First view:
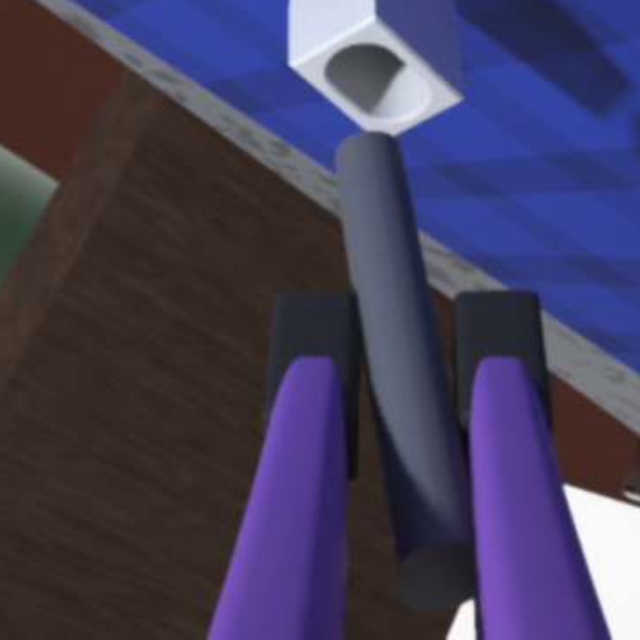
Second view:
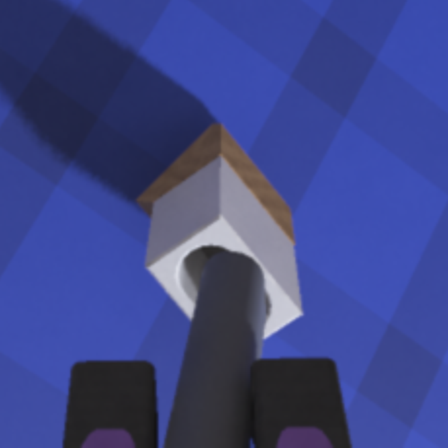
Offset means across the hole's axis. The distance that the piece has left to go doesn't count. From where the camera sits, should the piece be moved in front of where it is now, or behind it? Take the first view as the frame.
in front

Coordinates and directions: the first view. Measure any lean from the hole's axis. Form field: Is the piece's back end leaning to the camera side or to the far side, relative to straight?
The back end leans 3° to the camera side.

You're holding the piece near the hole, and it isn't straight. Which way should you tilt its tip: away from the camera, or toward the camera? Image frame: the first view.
toward

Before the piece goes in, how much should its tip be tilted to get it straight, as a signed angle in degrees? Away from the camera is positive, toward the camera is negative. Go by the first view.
-3°

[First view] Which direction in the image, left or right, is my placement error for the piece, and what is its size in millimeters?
Left, 1 mm

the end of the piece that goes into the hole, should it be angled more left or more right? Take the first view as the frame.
right

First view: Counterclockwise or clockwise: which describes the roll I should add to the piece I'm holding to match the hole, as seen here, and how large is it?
Counterclockwise, 36°.

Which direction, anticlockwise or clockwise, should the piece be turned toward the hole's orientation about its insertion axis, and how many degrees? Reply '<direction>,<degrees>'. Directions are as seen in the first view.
anticlockwise,36

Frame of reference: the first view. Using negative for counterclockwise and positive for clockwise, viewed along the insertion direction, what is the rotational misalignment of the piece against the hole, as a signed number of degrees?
+36°
